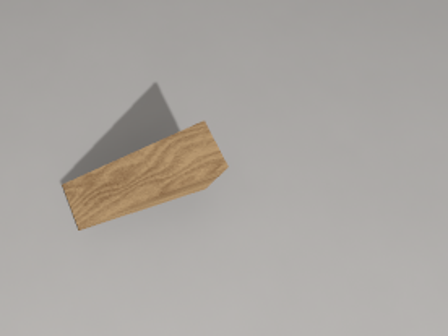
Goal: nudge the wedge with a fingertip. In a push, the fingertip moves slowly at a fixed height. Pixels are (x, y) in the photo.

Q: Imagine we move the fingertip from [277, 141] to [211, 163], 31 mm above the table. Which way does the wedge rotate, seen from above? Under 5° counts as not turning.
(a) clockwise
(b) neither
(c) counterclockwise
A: b
